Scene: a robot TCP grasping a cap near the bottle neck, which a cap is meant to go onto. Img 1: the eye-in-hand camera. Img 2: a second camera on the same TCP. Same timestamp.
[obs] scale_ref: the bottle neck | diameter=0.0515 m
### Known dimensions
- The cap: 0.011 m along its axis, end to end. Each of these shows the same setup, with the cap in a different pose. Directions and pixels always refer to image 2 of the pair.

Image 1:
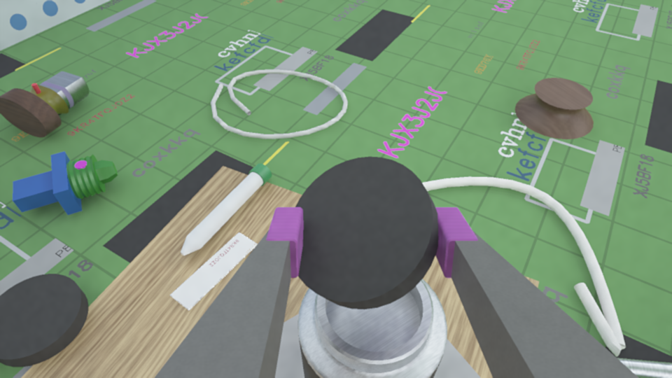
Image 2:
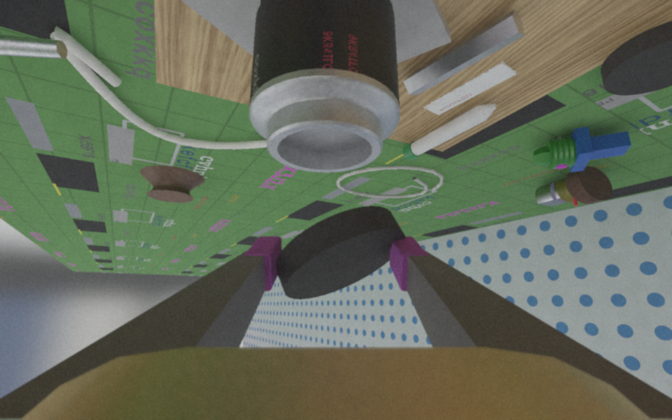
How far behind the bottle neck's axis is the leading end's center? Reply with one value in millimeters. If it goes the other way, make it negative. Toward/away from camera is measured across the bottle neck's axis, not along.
5.8

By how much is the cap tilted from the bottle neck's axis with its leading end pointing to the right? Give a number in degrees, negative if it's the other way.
-24

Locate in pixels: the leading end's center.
[336, 244]

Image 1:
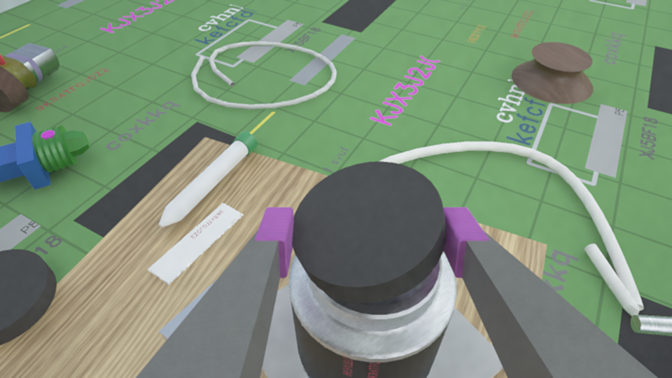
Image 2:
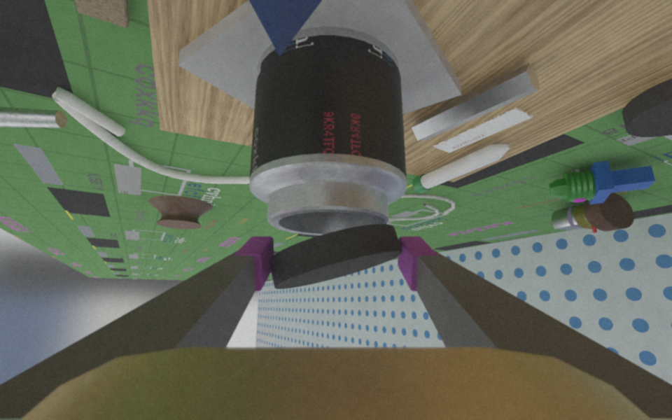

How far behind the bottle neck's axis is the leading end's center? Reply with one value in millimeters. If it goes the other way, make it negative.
2.9

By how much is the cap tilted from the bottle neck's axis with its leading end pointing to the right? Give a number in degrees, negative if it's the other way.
-15

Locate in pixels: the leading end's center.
[332, 246]
